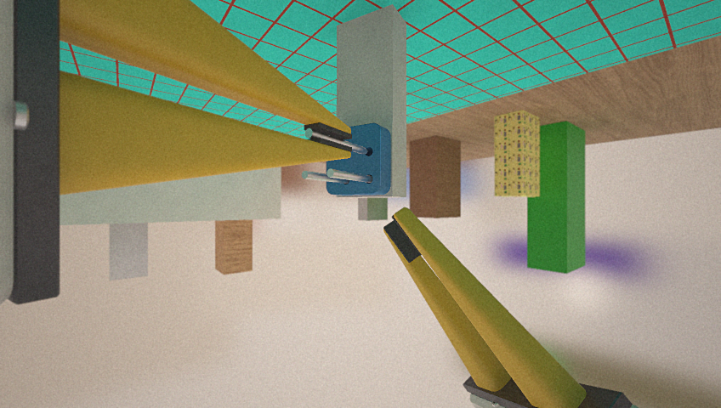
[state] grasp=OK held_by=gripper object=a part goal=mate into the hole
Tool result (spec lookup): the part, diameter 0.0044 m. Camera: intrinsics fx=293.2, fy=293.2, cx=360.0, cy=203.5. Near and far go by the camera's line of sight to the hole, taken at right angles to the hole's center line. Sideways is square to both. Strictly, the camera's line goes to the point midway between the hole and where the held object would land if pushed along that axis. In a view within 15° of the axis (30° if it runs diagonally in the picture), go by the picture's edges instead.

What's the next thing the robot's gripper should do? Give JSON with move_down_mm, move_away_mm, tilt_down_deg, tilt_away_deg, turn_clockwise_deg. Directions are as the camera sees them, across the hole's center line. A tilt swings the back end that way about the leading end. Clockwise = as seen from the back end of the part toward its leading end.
{"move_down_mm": -0.5, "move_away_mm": 0.2, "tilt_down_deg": 0, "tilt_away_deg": 0, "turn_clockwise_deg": 0}
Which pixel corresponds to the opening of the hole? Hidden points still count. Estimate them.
(368, 151)
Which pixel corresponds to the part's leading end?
(365, 151)
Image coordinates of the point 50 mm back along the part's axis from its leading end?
(312, 134)
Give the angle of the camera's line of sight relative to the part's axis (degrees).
32 degrees
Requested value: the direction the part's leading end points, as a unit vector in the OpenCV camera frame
[0.51, 0.01, 0.86]
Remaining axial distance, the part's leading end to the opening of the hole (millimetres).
4 mm
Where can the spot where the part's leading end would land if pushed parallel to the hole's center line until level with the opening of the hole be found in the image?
(368, 152)
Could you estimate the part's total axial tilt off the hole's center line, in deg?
0 degrees
